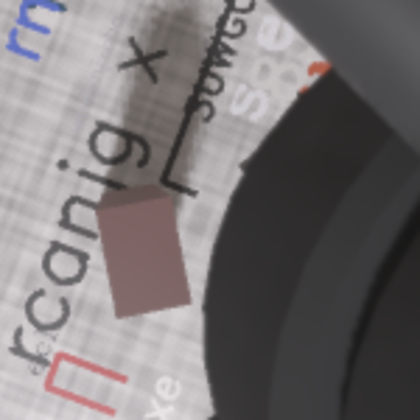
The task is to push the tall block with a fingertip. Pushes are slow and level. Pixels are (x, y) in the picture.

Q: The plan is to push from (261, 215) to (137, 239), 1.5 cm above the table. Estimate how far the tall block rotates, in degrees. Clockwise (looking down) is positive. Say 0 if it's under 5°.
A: 47

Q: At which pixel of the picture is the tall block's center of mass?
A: (138, 237)

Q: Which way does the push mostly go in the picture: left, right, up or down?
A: left
